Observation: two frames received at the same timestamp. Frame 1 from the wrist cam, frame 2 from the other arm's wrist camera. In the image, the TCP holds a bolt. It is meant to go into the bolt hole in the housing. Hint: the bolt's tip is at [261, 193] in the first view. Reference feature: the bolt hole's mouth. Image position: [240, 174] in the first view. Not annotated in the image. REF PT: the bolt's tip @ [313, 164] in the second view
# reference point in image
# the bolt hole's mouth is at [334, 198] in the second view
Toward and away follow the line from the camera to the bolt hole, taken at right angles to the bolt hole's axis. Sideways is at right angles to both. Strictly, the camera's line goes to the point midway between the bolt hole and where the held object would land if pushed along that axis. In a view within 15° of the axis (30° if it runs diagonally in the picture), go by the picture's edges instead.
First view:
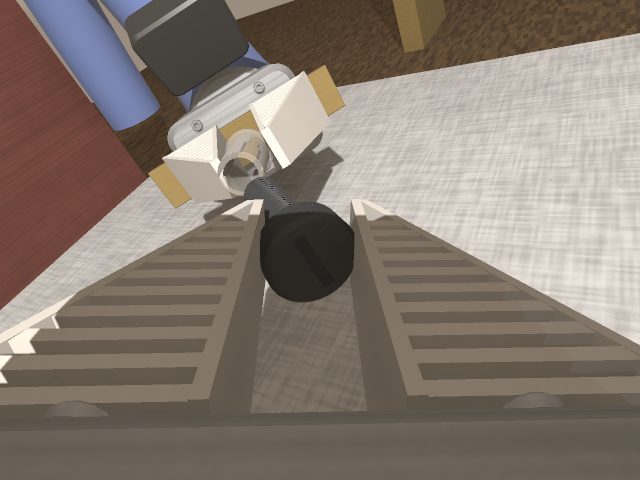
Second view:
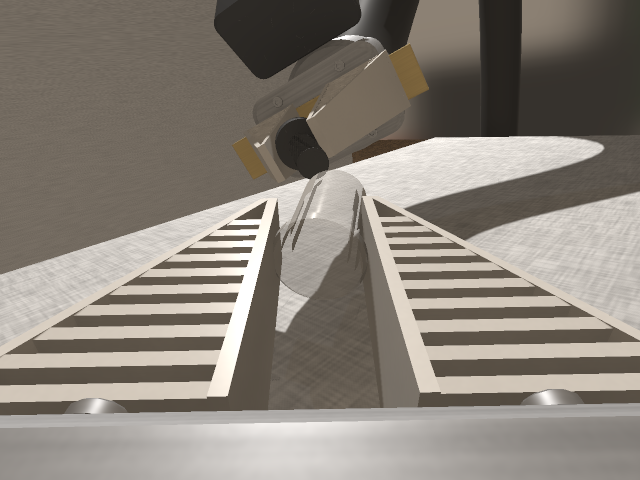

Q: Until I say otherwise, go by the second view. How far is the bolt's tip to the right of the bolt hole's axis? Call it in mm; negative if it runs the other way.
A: -8.5
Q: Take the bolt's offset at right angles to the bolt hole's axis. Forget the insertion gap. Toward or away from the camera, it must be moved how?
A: Toward the camera
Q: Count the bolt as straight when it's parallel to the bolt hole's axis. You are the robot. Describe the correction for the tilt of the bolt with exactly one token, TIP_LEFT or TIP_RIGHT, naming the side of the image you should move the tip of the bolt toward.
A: TIP_LEFT
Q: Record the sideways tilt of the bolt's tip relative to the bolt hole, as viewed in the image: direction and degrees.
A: Right, 13.3°
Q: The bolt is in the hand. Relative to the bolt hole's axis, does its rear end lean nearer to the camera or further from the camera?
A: Further
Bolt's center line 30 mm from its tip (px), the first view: [297, 240]
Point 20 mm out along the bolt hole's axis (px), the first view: [231, 197]
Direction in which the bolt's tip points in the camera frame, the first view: [-0.37, -0.42, 0.83]
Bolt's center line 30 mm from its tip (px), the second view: [302, 146]
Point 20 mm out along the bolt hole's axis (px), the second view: [343, 167]
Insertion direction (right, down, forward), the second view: [-0.15, 0.52, -0.84]
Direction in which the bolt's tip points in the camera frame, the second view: [0.15, 0.38, -0.91]
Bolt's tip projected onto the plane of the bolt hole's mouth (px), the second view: [296, 202]
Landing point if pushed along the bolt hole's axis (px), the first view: [268, 165]
